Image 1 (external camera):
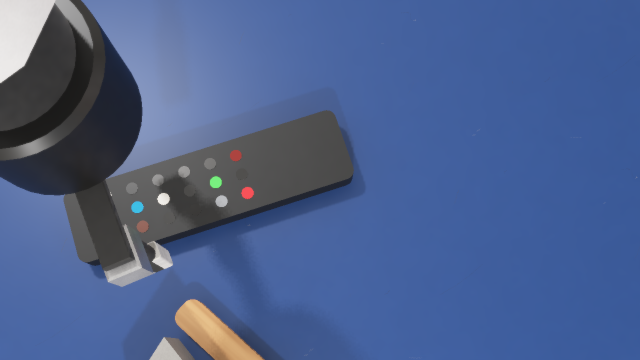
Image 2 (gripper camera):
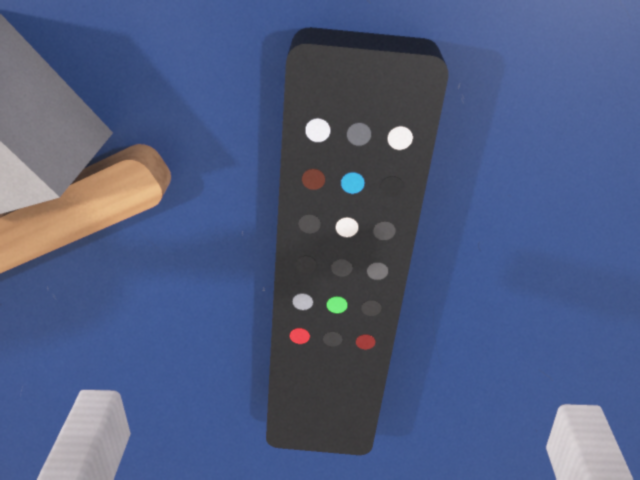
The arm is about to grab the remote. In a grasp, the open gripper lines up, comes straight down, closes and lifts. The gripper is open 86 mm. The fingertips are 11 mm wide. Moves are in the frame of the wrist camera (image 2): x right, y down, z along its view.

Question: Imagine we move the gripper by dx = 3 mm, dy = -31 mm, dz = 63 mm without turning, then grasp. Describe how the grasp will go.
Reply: The fingers miss it, and close on air.
